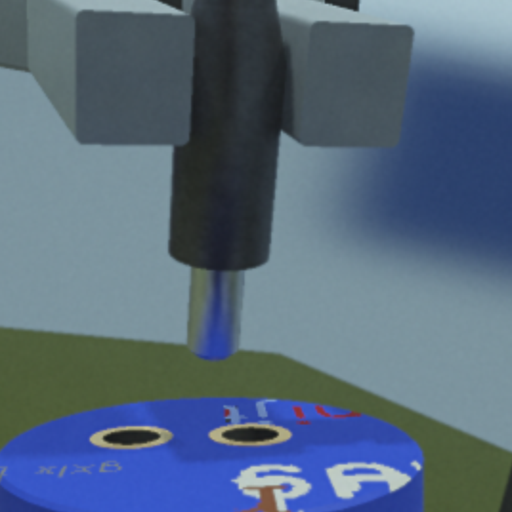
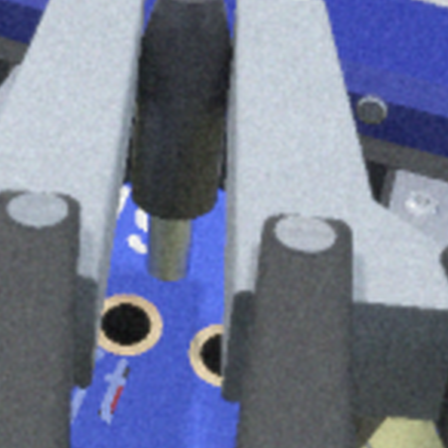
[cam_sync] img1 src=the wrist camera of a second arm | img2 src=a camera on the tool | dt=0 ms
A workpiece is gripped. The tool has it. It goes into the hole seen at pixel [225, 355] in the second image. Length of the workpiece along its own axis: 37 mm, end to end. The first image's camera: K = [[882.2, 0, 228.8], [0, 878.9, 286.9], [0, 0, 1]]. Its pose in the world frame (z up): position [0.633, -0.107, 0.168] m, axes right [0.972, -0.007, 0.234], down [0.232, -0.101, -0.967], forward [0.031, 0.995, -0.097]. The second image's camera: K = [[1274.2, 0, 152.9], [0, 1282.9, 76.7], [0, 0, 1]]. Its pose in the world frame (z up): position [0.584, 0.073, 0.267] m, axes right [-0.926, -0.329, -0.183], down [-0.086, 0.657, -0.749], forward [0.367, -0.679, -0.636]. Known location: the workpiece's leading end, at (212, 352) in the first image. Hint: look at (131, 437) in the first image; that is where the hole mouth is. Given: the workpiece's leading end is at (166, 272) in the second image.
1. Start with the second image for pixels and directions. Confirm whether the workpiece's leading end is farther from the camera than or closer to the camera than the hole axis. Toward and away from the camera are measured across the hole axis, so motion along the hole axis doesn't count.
Farther

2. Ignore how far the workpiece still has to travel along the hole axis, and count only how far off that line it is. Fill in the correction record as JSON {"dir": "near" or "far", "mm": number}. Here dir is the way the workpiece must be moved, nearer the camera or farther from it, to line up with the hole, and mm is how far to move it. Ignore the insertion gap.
{"dir": "near", "mm": 3.9}

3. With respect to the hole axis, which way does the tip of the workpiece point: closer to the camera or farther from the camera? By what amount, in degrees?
16 degrees closer

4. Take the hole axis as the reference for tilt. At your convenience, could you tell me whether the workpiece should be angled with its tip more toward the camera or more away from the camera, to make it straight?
Away

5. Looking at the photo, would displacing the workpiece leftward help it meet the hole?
No
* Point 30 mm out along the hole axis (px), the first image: (123, 157)
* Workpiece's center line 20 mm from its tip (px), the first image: (224, 165)
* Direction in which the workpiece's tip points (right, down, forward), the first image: [-0.07, 0.93, 0.37]
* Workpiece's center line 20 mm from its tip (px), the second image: (179, 127)
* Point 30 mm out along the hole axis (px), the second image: (252, 196)
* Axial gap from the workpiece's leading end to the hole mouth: 9.6 mm
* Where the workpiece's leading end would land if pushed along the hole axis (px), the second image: (162, 318)
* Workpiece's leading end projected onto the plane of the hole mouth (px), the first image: (213, 441)
